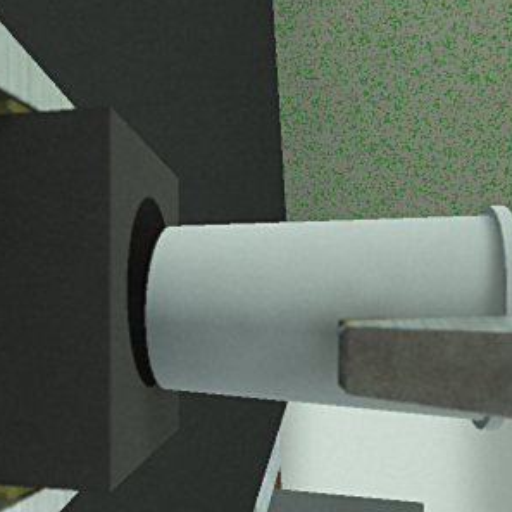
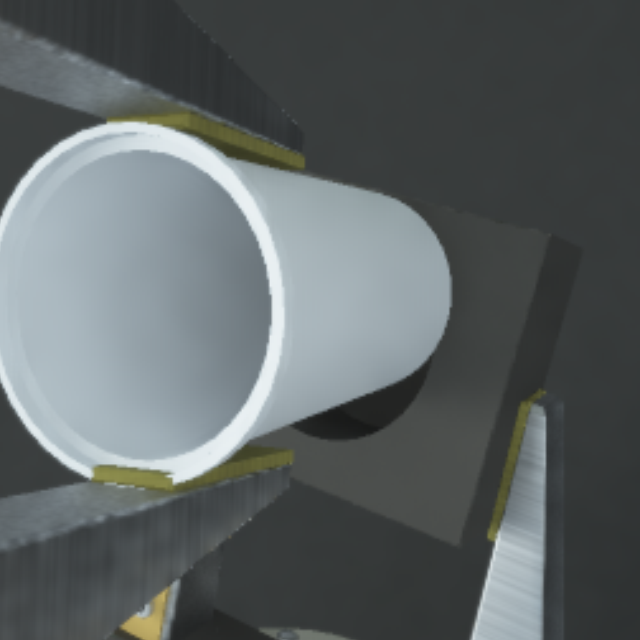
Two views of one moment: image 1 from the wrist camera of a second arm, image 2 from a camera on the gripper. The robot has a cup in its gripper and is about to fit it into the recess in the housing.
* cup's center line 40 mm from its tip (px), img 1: x=391, y=315
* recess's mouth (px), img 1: x=152, y=292
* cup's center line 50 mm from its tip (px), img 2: x=160, y=304
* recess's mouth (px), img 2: x=334, y=333
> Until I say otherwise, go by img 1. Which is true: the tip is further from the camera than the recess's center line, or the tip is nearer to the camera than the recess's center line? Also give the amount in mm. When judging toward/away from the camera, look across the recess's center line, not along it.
further, 7.8 mm
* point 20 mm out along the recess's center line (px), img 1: x=263, y=292
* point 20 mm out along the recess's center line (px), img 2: x=270, y=332
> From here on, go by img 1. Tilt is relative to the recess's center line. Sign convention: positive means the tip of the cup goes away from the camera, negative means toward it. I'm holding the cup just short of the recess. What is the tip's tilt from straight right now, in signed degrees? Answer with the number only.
4
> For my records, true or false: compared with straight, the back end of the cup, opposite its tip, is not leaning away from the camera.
True
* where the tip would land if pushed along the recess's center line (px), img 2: x=362, y=291
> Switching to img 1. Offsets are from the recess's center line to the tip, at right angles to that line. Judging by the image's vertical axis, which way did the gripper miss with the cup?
Down
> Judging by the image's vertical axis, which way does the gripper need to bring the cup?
Up
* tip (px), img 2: x=357, y=290
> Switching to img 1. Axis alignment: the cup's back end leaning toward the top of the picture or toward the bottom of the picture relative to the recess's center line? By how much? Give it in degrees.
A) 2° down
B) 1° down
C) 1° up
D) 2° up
A
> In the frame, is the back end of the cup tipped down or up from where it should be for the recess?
down
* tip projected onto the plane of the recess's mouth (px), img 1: x=162, y=308
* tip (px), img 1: x=171, y=308
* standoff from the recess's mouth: 1.8 mm
